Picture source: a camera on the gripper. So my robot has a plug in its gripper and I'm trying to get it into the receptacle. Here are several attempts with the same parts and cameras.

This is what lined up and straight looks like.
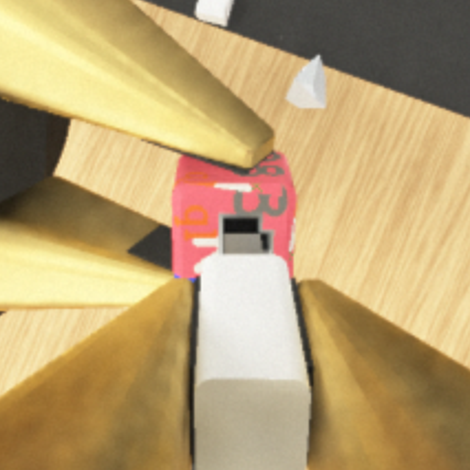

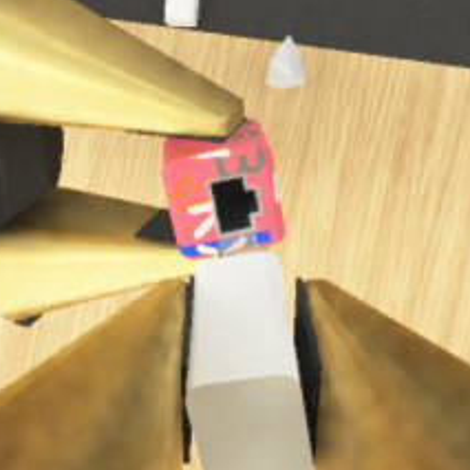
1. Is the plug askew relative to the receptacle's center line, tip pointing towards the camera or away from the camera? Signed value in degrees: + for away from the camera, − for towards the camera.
-0.2
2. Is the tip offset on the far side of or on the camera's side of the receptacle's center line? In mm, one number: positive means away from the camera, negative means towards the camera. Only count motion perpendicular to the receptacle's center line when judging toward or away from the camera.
2.0
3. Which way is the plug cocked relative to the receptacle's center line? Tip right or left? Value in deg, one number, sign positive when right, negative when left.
3.2
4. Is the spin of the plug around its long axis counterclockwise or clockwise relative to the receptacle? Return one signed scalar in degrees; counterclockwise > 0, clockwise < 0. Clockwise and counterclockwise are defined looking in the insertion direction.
-0.9
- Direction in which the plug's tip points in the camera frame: [0.04, -0.43, 0.90]

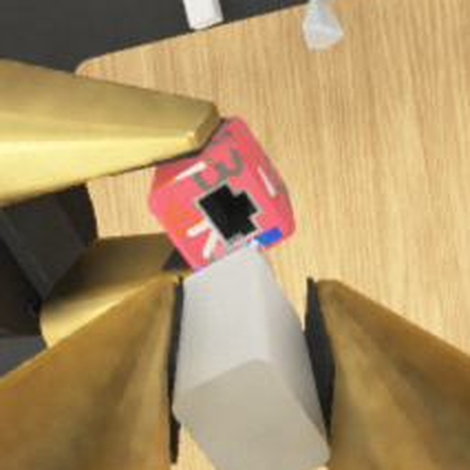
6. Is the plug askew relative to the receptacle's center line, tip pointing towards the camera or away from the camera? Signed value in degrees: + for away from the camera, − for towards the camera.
2.3
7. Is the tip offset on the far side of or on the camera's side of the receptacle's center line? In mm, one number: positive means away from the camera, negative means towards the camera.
3.7
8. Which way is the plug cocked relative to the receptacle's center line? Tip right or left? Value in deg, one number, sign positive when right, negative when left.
-0.3
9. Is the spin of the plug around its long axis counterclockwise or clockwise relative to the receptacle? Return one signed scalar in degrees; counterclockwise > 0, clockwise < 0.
-1.7
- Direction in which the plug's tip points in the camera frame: [0.03, -0.39, 0.92]

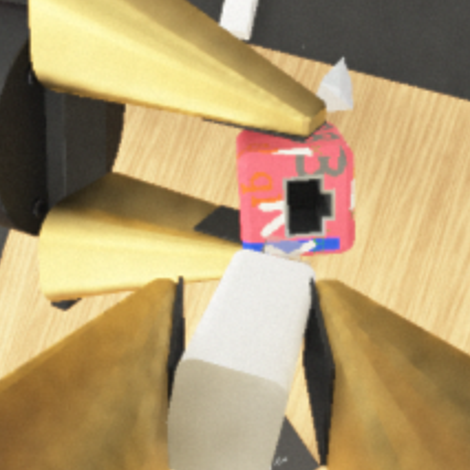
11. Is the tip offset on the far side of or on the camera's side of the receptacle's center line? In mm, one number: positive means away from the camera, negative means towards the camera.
2.7
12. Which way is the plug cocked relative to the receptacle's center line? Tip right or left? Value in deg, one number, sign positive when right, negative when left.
12.2
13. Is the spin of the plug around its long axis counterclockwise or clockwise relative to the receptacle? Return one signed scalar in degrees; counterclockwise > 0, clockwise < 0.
-14.6
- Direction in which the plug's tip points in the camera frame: [0.26, -0.39, 0.88]

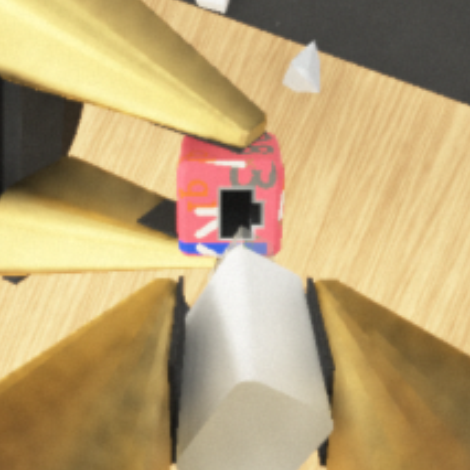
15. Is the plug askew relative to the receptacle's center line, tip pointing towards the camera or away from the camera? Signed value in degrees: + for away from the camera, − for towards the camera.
-1.0
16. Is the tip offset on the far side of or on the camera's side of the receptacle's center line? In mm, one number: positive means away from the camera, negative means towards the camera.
-4.2
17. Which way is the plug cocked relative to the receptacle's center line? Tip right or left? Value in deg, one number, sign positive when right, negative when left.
-0.5
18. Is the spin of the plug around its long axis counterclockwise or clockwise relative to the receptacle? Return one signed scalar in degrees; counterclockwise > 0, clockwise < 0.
-30.7
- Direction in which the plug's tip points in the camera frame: [0.03, -0.47, 0.88]

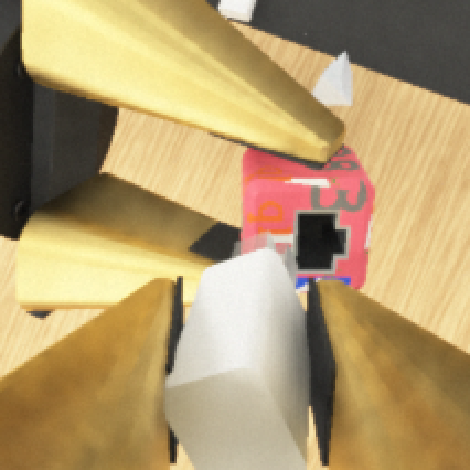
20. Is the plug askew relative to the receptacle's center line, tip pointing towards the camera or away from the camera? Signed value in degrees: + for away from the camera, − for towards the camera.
2.2
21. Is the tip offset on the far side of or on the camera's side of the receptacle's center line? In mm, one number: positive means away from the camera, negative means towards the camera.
0.0
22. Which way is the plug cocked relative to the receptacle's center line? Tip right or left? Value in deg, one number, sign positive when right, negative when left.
7.5
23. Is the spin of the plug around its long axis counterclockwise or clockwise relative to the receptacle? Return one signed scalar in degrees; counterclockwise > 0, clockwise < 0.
24.6
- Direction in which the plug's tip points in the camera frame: [0.17, -0.42, 0.89]

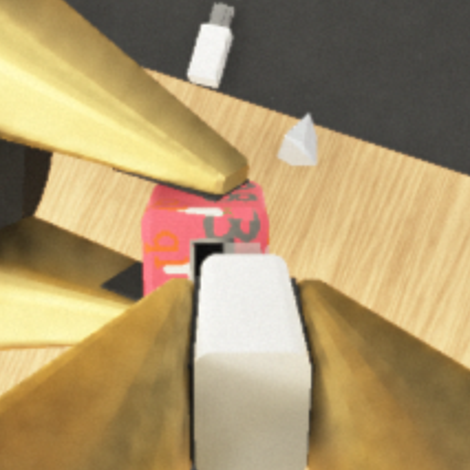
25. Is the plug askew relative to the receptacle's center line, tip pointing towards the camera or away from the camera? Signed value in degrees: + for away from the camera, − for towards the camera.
0.0
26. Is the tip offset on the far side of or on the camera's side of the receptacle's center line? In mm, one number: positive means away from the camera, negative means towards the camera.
-0.6
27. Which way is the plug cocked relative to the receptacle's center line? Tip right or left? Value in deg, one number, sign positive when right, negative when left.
0.0
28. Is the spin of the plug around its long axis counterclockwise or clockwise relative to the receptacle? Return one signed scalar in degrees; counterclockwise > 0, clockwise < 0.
-0.8
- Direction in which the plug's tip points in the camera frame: [0.04, -0.33, 0.94]

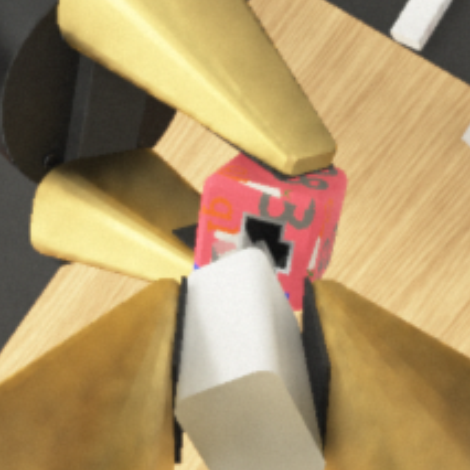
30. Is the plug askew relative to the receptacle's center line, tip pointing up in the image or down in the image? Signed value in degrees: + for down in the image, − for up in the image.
-2.3
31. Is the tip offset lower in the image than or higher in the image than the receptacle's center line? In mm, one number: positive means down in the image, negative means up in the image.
1.1
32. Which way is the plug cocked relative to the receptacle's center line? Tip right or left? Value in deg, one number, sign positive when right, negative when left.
-20.4
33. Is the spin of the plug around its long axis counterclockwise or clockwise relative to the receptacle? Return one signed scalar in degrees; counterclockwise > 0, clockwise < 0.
32.6
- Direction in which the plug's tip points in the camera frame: [0.04, -0.43, 0.90]
